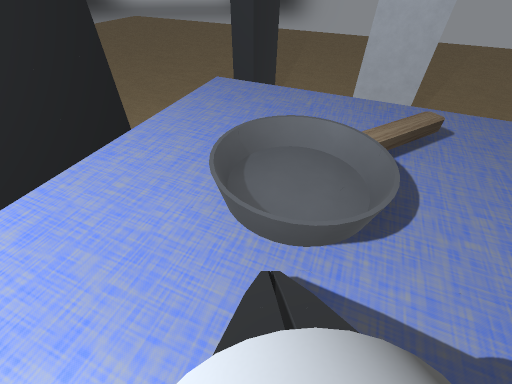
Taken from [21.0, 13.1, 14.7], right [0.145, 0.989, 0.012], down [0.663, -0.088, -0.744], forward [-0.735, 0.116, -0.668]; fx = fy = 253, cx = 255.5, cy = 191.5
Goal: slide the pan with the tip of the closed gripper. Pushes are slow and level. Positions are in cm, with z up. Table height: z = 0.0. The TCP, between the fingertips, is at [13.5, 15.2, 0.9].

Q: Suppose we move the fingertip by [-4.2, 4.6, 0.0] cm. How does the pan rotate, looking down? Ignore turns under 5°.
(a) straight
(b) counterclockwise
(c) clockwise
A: b

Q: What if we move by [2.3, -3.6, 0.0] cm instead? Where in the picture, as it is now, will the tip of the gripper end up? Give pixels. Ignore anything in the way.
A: [207, 329]

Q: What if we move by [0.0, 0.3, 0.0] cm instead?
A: [274, 278]
